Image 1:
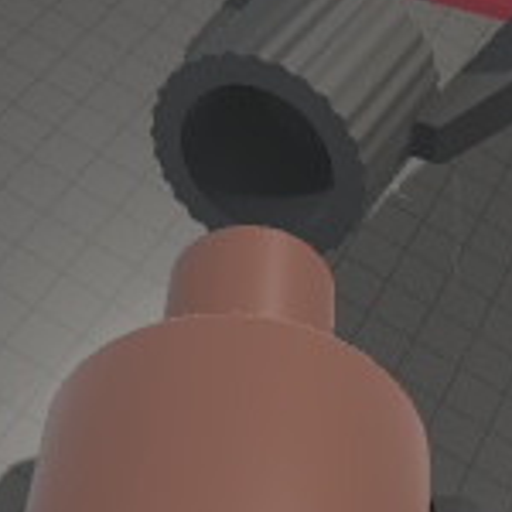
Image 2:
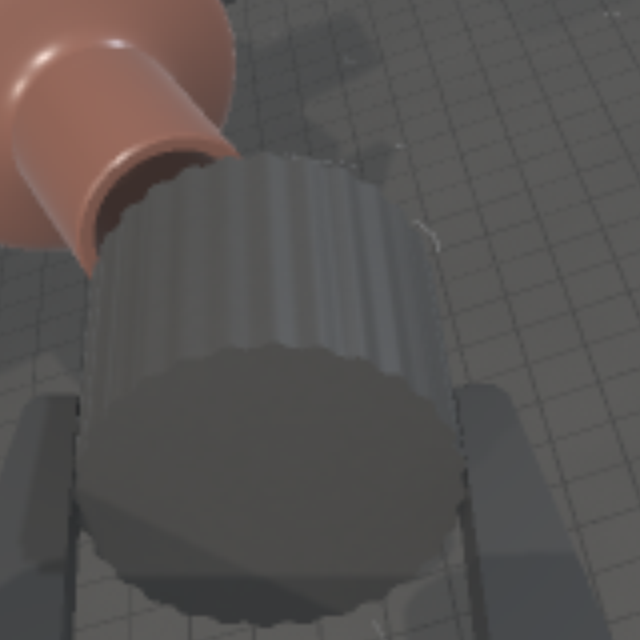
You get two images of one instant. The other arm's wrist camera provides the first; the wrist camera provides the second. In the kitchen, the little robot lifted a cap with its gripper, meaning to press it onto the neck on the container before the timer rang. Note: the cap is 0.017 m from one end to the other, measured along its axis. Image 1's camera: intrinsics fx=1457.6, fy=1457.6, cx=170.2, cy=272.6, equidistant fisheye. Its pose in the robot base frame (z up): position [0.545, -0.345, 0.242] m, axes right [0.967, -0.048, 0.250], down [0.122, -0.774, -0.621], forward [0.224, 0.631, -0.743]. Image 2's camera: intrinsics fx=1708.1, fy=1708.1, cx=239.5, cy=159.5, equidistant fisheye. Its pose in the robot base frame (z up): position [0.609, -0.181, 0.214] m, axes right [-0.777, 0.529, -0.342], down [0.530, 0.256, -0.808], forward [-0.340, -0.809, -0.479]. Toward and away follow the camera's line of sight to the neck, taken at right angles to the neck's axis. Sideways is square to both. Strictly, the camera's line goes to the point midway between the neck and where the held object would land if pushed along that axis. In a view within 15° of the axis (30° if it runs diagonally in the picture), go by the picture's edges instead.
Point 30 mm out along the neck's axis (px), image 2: (383, 498)
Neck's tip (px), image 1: (251, 289)
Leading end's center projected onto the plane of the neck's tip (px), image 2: (173, 186)
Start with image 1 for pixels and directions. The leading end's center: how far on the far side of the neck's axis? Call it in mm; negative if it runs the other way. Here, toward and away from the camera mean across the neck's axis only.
-2.5
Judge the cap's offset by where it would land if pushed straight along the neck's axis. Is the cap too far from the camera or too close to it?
Too close to the camera, by 2.5 mm.
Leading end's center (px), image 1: (255, 160)
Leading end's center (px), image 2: (262, 298)
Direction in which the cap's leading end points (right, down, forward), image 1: [-0.50, 0.55, -0.67]
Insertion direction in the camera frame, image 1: [-0.10, 0.63, -0.77]
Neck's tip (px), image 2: (168, 220)
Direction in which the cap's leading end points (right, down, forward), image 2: [-0.01, -0.54, 0.84]
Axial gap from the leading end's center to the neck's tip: 13.8 mm
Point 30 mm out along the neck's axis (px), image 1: (269, 84)
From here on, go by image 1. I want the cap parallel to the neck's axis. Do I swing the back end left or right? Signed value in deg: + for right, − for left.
-23.8
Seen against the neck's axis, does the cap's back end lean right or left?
Right
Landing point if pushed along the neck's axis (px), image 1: (245, 263)
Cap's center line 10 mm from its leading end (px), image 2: (266, 407)
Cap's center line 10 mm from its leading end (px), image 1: (306, 105)
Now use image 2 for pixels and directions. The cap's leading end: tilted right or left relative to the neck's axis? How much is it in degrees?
21.2° right
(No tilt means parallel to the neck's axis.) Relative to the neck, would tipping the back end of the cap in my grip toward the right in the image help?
Yes
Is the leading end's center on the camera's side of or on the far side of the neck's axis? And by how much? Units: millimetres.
2.0 mm to the camera's side
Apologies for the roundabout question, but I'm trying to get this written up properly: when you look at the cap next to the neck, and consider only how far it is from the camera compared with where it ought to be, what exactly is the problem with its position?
It's too close to the camera
